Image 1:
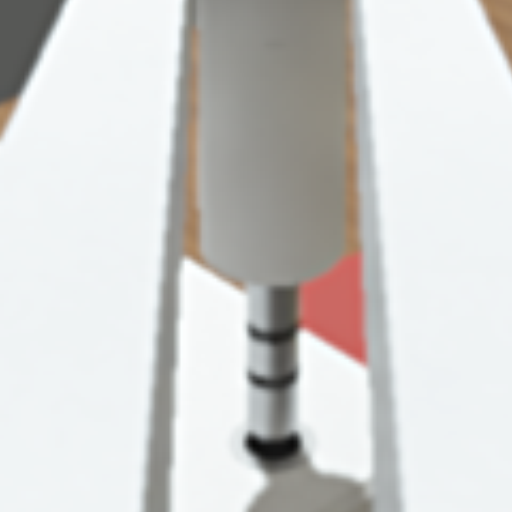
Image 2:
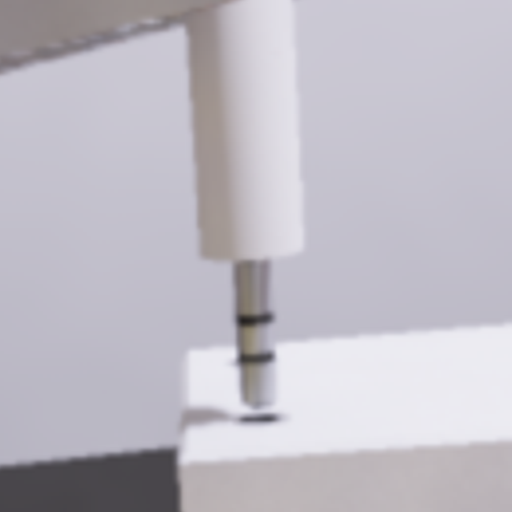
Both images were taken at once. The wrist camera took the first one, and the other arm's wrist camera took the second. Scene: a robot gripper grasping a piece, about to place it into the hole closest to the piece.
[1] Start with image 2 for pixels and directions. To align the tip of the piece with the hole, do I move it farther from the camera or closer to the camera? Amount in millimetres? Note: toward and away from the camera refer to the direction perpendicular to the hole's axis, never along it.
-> 0 mm

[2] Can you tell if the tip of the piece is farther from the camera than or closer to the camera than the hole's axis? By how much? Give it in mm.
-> 0 mm

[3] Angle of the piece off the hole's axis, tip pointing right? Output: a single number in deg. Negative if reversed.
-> 0

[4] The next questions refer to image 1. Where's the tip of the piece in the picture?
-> [272, 427]

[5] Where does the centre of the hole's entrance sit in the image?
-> [273, 443]

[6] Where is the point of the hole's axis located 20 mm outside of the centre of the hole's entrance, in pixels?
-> [272, 178]

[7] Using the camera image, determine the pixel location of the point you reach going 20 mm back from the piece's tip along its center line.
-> [272, 161]

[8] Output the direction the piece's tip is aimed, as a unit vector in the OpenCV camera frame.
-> [0.00, 0.93, 0.37]

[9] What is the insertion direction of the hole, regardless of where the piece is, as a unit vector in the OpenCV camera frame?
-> [0.00, 0.93, 0.37]

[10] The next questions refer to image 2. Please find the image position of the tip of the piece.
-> [259, 405]

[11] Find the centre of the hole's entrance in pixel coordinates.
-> [259, 419]

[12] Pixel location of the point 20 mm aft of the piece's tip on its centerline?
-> [247, 184]

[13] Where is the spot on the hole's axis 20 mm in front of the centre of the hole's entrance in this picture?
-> [248, 198]

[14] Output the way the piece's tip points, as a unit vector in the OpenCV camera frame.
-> [0.11, 0.94, 0.31]

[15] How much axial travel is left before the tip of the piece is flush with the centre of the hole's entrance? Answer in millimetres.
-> 1 mm

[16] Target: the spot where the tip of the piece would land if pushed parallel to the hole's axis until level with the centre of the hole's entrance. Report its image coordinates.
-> [260, 419]

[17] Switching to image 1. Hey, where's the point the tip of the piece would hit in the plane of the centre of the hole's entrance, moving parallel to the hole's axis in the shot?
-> [272, 443]
